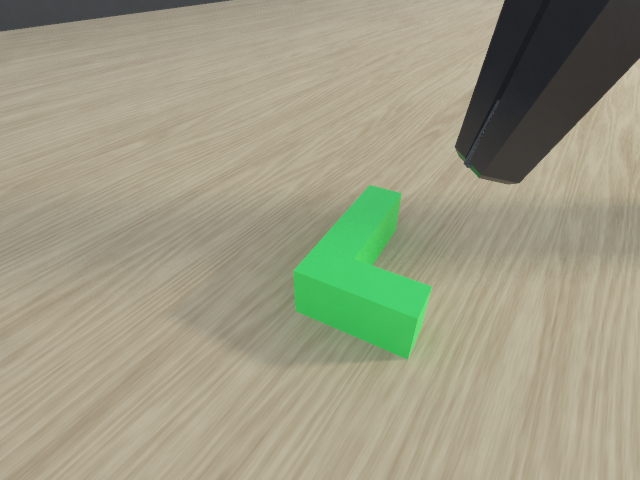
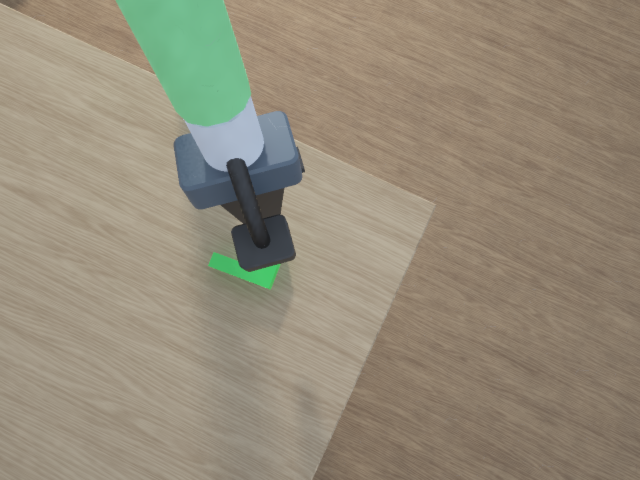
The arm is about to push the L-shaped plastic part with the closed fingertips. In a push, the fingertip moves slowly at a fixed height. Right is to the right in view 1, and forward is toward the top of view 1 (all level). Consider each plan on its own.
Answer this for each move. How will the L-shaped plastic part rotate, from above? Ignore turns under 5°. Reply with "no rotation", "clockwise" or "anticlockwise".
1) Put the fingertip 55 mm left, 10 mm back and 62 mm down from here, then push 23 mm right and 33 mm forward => no rotation
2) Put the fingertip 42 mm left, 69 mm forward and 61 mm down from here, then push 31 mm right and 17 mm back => clockwise
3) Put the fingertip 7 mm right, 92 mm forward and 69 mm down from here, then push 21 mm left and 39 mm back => no rotation
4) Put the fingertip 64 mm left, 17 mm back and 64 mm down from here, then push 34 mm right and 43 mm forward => no rotation
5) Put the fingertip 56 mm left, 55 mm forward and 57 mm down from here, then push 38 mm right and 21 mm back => clockwise
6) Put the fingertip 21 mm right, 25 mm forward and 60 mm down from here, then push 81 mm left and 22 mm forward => anticlockwise
